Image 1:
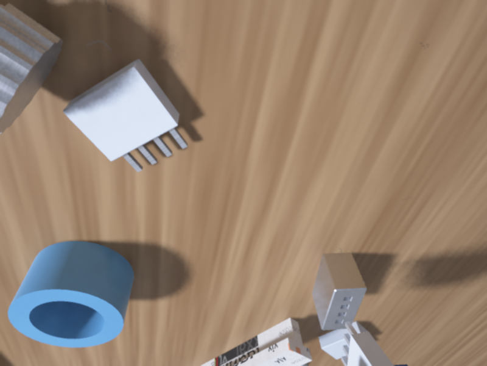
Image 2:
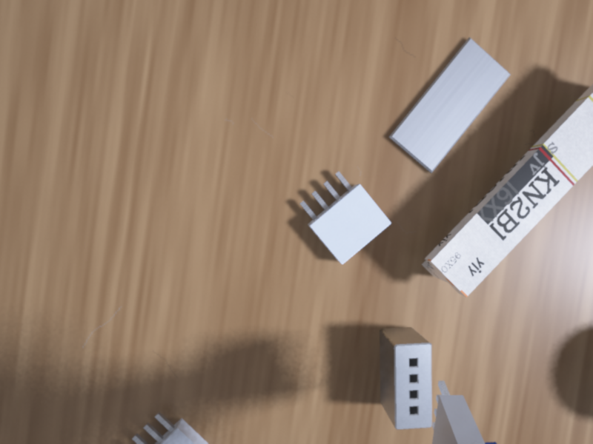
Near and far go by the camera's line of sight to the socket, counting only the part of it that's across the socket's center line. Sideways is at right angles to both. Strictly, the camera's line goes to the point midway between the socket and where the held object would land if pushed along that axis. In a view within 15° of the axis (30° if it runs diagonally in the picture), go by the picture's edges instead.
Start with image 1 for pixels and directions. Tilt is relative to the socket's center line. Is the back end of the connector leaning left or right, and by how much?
Right, 13°
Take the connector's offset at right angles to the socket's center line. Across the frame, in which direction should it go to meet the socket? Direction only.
right
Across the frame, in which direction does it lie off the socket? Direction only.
left
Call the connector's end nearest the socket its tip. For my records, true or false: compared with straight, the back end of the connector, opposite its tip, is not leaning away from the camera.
True
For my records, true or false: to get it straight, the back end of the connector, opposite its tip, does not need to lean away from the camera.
False
